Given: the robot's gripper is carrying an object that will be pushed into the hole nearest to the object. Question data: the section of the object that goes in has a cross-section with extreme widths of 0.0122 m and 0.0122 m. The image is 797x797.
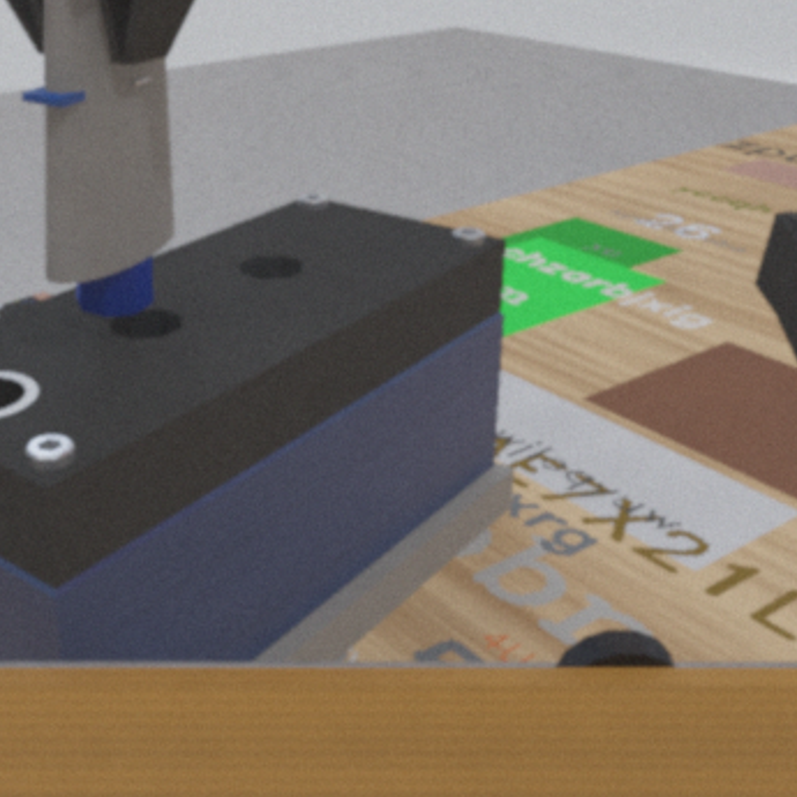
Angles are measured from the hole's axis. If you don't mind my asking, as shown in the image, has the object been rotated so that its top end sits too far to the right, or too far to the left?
Its top end sits 2° too far to the right.
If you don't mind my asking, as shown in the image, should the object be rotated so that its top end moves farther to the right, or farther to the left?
Its top end should move 2° farther to the left.
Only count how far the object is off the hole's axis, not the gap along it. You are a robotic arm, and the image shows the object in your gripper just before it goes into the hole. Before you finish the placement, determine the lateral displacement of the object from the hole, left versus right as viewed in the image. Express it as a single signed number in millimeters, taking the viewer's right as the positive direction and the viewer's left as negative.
-5.0 mm
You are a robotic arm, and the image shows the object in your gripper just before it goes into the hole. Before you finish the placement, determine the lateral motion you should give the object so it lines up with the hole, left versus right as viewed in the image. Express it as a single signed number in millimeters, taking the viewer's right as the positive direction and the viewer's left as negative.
+5.0 mm
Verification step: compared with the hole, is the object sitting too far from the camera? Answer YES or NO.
NO
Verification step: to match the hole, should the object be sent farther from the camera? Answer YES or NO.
YES
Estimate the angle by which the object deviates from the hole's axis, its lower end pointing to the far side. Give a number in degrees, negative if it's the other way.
2
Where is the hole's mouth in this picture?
(145, 323)
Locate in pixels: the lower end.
(114, 302)
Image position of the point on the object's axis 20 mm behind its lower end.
(111, 188)
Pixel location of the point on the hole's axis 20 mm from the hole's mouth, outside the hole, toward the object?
(140, 212)
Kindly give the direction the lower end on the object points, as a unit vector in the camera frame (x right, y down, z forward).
[-0.01, 0.93, 0.37]
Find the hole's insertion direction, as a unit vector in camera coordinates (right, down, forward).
[0.02, 0.94, 0.35]
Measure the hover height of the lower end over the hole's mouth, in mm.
5.8 mm
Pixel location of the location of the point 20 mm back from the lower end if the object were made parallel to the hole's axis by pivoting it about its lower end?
(107, 187)
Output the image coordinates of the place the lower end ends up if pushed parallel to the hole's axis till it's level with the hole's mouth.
(116, 333)
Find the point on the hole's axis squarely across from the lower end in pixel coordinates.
(144, 292)
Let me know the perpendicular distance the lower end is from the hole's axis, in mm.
6.2 mm
